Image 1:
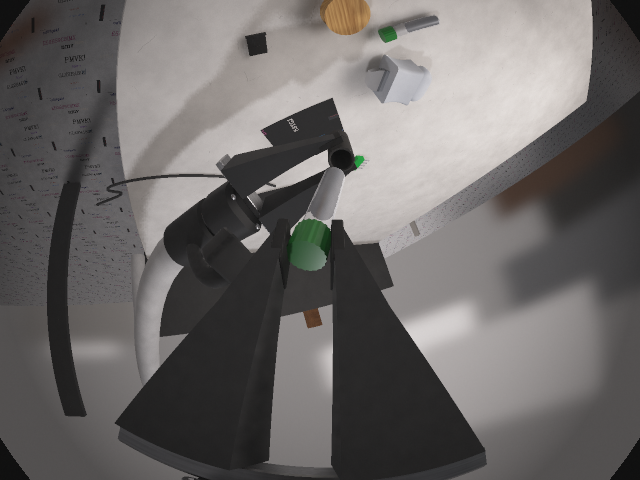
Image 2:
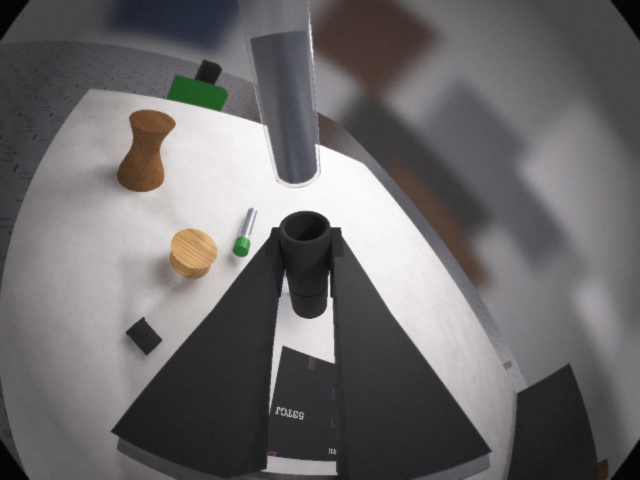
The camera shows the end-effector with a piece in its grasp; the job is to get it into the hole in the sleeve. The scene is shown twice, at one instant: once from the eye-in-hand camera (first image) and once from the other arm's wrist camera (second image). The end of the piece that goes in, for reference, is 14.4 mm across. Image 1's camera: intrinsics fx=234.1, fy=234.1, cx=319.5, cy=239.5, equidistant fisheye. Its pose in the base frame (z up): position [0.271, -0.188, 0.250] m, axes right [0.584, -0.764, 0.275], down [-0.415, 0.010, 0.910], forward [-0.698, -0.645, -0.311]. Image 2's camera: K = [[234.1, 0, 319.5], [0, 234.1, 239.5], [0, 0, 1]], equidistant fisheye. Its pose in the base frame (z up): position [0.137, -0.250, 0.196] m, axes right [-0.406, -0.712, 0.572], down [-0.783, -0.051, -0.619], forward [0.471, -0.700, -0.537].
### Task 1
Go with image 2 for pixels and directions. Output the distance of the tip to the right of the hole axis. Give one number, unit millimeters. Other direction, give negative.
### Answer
-1.3

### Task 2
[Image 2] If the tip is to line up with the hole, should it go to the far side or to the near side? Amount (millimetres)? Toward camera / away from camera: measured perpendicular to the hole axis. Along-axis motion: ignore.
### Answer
far side, 6.2 mm

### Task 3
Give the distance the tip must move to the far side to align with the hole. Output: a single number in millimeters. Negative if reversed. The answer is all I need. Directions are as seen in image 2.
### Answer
6.2

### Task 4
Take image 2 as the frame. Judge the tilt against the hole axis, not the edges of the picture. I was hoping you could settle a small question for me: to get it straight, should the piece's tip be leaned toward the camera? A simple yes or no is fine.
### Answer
Yes

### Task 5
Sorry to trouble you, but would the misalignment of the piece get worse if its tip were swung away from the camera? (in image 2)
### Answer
Yes

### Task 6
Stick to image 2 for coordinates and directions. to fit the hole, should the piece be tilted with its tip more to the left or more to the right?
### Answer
left

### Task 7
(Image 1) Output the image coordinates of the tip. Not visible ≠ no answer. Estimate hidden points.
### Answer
[334, 176]

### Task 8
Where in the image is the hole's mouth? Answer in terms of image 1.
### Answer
[341, 159]

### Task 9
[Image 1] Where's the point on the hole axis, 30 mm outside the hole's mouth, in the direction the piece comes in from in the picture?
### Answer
[344, 176]

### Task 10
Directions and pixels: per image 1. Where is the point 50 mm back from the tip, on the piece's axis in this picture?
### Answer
[318, 220]

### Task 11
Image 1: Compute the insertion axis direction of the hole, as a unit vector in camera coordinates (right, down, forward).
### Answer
[0.02, -0.65, 0.76]

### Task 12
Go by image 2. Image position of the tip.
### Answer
[298, 174]

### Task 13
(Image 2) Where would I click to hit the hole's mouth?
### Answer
[304, 225]

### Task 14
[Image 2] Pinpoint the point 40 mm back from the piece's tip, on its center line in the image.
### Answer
[278, 39]

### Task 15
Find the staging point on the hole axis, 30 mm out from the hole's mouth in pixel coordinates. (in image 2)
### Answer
[301, 152]

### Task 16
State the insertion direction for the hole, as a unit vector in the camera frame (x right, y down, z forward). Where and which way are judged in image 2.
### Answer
[0.00, 0.73, 0.68]

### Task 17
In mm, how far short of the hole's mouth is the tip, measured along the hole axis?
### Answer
25.3 mm

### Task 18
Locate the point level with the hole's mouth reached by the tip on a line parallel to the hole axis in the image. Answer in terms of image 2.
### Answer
[301, 236]

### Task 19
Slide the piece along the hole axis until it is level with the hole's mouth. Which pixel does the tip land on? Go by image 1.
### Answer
[333, 162]
